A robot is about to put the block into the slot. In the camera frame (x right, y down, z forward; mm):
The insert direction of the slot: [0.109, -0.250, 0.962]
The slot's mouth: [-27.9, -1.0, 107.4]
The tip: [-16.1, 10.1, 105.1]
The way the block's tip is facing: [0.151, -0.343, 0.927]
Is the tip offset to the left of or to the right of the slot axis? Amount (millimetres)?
right, 12 mm

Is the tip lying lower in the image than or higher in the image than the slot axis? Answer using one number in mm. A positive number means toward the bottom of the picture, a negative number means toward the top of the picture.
+10

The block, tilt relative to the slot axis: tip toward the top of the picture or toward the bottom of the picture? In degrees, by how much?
up, 6°

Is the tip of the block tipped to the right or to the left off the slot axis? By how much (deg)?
right, 2°
